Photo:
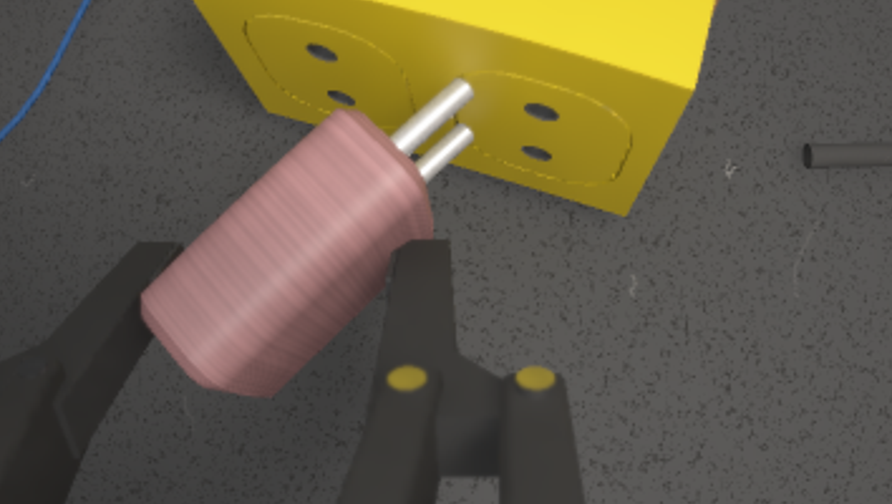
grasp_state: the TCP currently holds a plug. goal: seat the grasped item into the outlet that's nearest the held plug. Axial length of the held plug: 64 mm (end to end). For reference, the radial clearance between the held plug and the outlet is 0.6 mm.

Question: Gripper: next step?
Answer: Tilt the plug's back end 27° right and 3° towards the camera, pivoting on its tip. Shift the plug 13.7 mm right and 2.2 mm away from the camera. Then guide it straight in.
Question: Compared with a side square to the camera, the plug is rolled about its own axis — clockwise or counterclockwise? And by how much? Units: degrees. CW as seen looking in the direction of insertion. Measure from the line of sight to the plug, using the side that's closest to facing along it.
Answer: counterclockwise, 19°
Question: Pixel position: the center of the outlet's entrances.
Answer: (538, 134)
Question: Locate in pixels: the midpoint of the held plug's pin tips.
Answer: (467, 109)
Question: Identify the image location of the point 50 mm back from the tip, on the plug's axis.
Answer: (260, 302)
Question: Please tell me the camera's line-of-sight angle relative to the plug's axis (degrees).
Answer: 74°
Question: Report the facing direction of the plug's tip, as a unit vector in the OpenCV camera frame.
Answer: [0.71, -0.69, 0.16]
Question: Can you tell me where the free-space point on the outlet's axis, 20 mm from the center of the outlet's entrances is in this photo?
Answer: (505, 234)
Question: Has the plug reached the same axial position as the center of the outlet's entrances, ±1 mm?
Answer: yes
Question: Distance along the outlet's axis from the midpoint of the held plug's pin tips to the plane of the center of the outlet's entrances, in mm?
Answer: 0.9 mm
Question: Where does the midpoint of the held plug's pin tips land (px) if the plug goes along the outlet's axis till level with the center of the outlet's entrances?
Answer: (469, 105)
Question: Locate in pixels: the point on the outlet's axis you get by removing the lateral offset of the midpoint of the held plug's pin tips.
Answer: (537, 138)
